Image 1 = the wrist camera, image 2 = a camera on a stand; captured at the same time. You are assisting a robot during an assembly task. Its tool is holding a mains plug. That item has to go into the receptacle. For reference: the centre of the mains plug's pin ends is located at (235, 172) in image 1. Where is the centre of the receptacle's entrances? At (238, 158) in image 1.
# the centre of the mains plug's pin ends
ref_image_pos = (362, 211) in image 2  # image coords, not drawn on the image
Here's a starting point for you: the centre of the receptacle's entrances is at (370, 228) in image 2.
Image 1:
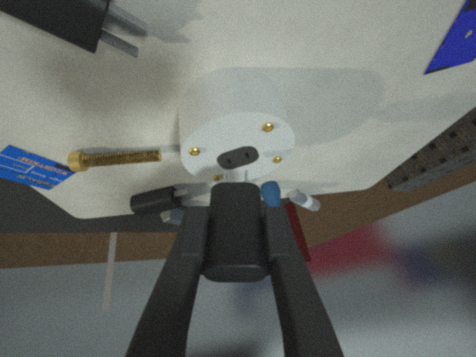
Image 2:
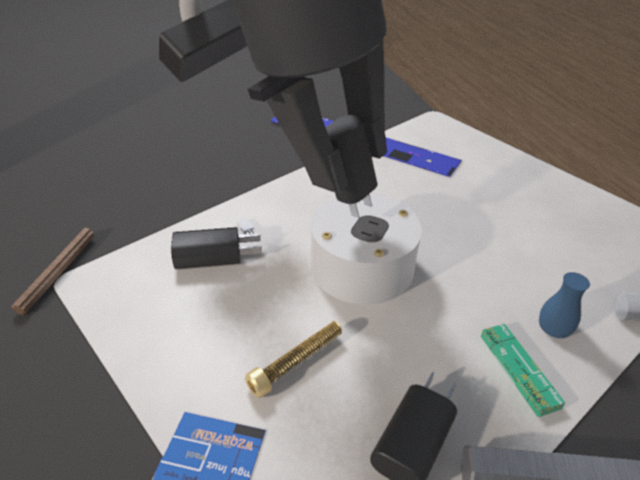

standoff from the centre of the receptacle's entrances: 14 mm
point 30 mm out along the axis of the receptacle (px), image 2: (373, 191)
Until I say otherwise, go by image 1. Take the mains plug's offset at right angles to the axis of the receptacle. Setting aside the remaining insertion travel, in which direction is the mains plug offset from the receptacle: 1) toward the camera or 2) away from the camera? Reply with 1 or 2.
1
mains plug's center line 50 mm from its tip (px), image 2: (345, 143)
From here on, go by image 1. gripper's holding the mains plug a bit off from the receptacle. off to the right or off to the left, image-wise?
to the left
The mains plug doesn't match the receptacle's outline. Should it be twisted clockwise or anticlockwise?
anticlockwise
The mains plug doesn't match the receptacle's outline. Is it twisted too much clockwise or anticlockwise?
clockwise
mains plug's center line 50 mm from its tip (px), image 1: (235, 250)
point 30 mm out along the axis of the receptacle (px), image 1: (246, 199)
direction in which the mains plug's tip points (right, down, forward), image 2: [0.24, 0.76, 0.61]
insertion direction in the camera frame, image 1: [-0.16, -0.86, 0.49]
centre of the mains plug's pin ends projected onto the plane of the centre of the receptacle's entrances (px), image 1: (232, 155)
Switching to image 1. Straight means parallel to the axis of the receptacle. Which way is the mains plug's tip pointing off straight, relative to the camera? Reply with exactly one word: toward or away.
away
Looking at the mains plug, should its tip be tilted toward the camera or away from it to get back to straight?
toward
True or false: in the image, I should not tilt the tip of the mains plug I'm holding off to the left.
False
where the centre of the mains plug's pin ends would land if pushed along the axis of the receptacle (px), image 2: (360, 227)
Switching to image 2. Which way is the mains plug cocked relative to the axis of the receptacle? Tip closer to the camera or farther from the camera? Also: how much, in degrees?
0 degrees
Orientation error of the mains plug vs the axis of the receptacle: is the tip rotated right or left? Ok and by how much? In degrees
right, 15 degrees
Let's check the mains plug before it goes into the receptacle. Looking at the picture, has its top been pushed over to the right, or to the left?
Left
